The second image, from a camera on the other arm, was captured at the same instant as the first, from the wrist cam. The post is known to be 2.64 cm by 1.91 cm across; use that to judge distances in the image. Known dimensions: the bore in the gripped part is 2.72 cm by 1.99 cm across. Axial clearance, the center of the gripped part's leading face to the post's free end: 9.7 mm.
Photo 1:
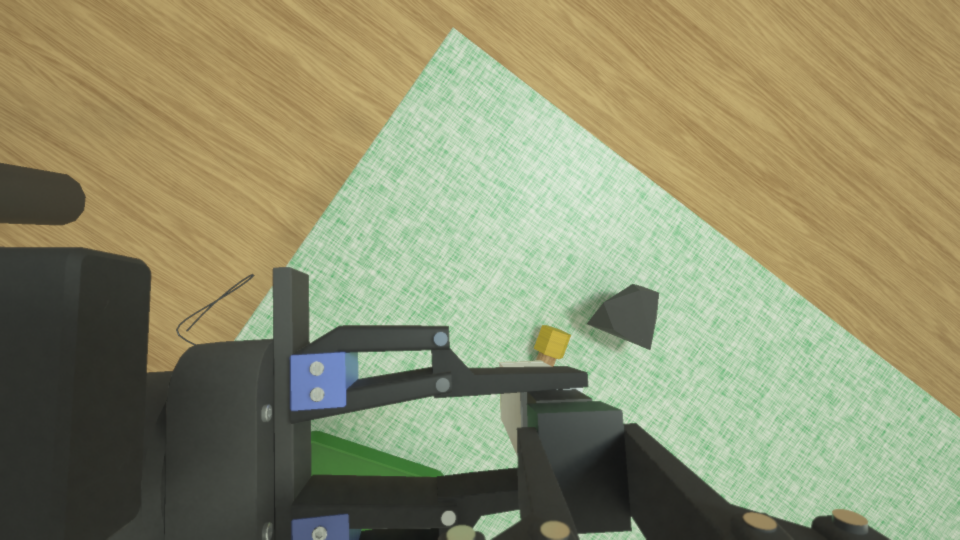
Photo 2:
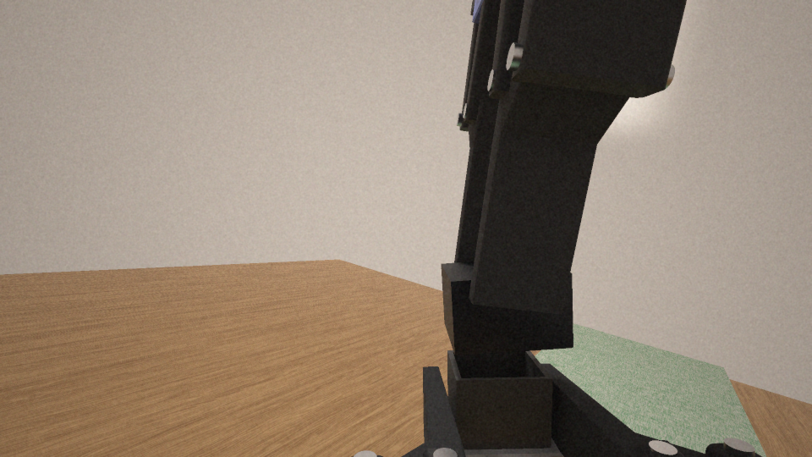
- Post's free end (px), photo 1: (566,440)
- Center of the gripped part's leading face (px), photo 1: (566,452)
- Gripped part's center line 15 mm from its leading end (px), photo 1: (579,466)
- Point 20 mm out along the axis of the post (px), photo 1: (583,459)
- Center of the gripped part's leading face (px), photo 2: (502,335)
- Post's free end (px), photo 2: (495,363)
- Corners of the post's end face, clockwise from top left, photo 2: (447,350), (528,349), (552,378), (456,380)
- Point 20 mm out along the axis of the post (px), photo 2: (496,297)
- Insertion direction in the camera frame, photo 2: [0.01, 0.99, 0.11]
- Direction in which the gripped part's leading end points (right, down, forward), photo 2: [0.07, 0.99, 0.11]
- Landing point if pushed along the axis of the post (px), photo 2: (501,367)
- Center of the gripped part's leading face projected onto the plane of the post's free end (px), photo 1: (558,443)

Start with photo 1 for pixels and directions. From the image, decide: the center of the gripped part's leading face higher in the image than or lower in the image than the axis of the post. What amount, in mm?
Lower, 1.1 mm

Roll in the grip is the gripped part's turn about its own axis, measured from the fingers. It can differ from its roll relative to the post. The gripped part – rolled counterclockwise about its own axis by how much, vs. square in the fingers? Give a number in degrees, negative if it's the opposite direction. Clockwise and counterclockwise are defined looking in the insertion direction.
0

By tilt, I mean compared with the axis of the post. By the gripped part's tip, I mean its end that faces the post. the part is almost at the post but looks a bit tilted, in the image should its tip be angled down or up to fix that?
its tip should be angled up.

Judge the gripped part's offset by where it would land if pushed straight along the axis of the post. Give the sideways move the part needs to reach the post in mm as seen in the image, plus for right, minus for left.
+2.5 mm

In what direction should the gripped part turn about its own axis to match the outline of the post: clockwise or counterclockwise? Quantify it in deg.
0°
